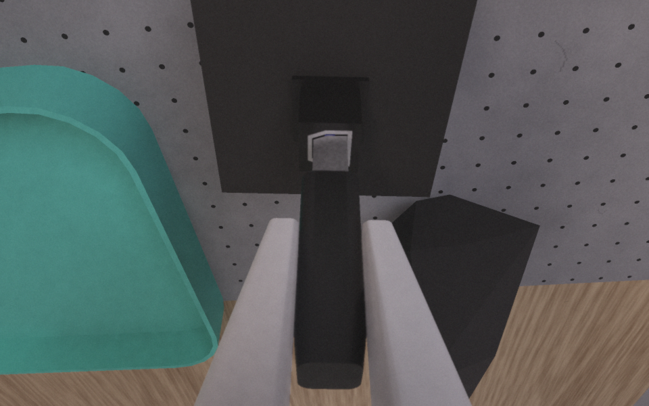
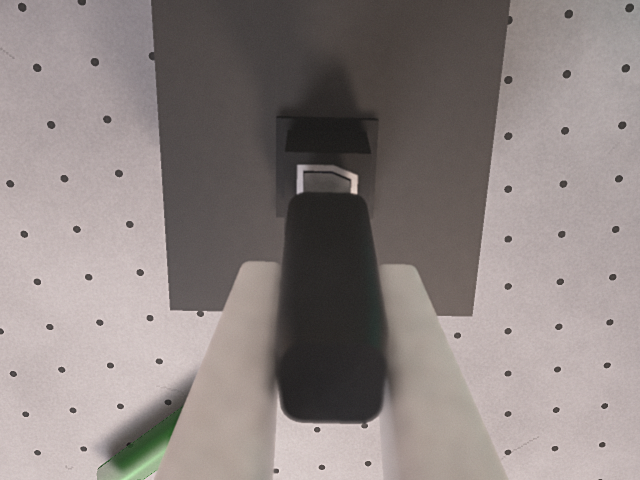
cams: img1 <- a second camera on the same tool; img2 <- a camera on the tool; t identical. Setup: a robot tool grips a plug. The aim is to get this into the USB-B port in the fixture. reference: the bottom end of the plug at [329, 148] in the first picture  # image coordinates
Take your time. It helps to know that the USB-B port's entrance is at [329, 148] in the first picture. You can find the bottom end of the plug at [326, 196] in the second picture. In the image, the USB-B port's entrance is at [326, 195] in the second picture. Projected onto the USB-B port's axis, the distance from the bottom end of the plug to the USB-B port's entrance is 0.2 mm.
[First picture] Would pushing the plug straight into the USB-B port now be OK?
Yes. It's lined up and straight, so slide it straight in.
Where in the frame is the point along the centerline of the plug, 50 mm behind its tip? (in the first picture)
[329, 358]
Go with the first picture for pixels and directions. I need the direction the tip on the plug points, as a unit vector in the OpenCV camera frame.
[0.01, -0.73, 0.68]
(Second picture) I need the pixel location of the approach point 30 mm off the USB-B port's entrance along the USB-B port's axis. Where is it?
[329, 279]
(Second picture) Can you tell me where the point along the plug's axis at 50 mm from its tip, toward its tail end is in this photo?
[331, 367]
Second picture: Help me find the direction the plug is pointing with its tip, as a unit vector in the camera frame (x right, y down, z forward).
[0.00, -0.39, 0.92]
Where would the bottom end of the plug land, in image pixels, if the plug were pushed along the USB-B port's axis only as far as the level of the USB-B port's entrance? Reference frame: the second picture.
[326, 196]
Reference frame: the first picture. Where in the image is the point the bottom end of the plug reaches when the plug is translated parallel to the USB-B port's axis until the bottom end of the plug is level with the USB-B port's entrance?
[329, 148]
